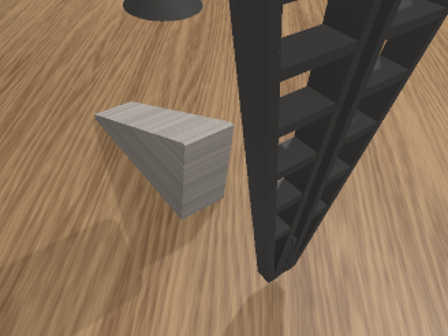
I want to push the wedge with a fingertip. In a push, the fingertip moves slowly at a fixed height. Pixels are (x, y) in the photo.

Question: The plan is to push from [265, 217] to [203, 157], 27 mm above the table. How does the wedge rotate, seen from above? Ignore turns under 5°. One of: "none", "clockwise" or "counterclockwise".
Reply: none
